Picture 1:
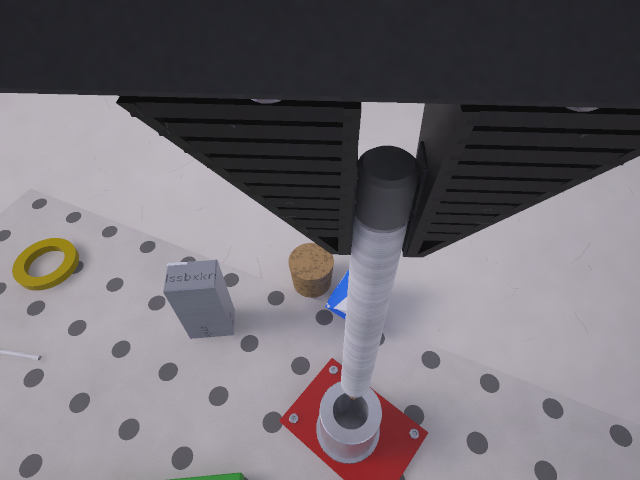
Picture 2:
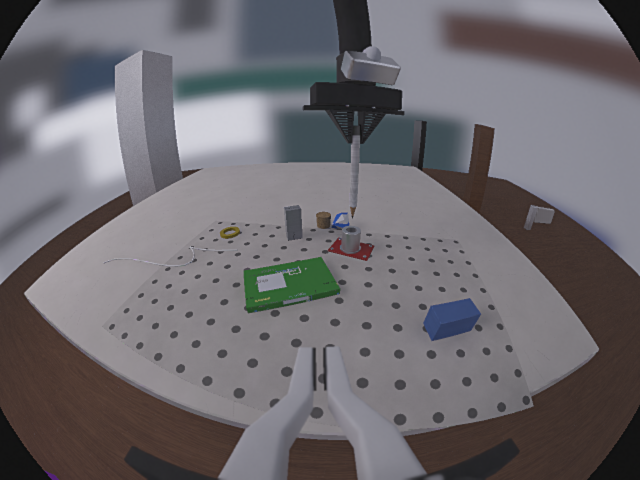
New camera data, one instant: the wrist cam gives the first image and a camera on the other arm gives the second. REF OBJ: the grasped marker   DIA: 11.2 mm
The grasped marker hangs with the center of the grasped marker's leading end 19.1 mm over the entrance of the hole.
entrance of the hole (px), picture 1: [350, 410]
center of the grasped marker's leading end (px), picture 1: [352, 398]
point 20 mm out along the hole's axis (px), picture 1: [352, 396]
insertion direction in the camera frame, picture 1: [0.00, 0.61, 0.79]
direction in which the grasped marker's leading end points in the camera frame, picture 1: [0.00, 0.61, 0.79]
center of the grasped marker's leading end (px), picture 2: [352, 218]
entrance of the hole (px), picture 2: [351, 229]
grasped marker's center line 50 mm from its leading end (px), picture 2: [354, 185]
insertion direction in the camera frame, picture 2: [0.01, 0.88, 0.48]
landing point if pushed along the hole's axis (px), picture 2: [351, 230]
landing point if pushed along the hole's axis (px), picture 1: [350, 412]

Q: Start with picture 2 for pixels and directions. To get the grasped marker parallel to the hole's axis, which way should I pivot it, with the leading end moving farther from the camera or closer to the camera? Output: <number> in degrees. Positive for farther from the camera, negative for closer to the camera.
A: 0

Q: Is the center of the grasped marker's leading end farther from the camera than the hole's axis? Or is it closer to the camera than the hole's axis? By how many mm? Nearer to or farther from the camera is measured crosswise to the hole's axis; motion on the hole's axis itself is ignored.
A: closer, 0.7 mm

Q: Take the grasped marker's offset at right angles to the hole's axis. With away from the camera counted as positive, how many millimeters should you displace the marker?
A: 0.7 mm

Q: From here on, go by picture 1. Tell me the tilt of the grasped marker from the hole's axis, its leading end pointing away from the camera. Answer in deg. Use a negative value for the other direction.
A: 0
